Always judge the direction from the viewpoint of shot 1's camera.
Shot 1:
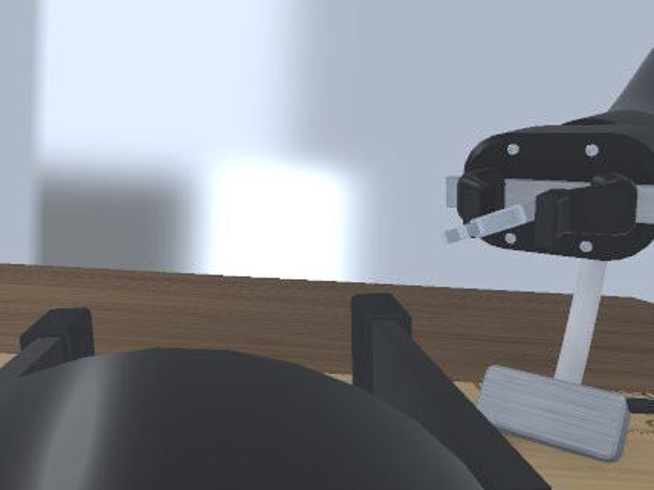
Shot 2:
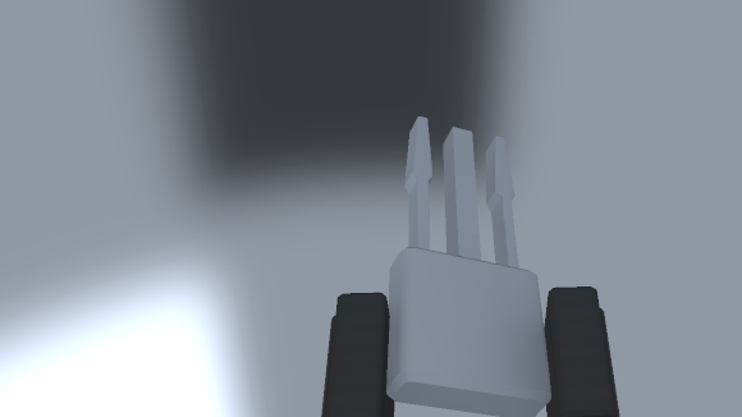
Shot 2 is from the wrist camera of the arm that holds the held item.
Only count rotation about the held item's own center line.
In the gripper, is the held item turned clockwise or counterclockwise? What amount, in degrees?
Counterclockwise, 23 degrees

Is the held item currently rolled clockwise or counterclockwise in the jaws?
Counterclockwise
